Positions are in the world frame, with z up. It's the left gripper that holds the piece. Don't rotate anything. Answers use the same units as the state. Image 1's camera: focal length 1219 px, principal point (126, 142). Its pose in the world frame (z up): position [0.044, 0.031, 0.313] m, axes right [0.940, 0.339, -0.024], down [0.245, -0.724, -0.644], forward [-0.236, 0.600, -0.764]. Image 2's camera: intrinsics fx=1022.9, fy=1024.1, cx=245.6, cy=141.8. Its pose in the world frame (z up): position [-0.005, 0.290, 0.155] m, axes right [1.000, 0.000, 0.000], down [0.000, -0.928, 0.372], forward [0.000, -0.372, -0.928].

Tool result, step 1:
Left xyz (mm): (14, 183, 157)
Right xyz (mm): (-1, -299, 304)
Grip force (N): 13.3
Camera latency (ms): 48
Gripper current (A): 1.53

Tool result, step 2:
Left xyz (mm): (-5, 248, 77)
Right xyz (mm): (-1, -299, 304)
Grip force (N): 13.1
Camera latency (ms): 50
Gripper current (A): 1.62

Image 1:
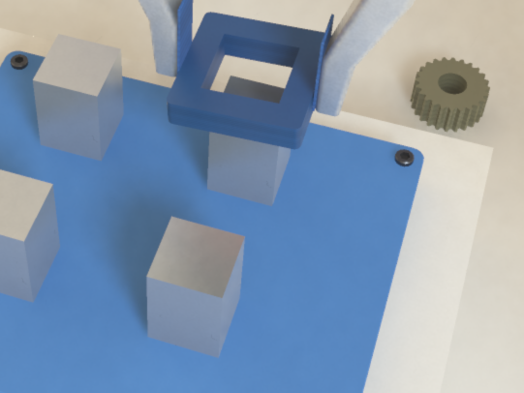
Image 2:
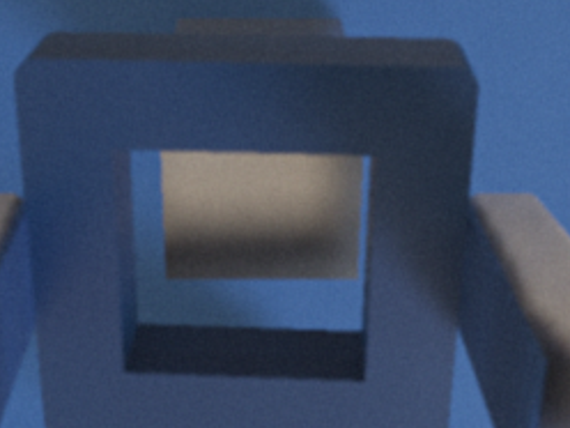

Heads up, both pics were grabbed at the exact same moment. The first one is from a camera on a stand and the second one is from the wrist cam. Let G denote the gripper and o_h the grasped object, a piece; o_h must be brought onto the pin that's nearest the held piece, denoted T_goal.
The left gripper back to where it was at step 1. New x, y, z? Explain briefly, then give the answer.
Now at (-5, 248, 77)
Move by (19, -65, 80)
x: -5 + 19 = 14
y: 248 - 65 = 183
z: 77 + 80 = 157
Answer: (14, 183, 157)

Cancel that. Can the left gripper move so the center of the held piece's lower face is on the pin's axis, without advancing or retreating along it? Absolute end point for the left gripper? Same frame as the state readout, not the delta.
(-4, 248, 77)

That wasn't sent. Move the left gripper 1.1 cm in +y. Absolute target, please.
(-5, 259, 77)
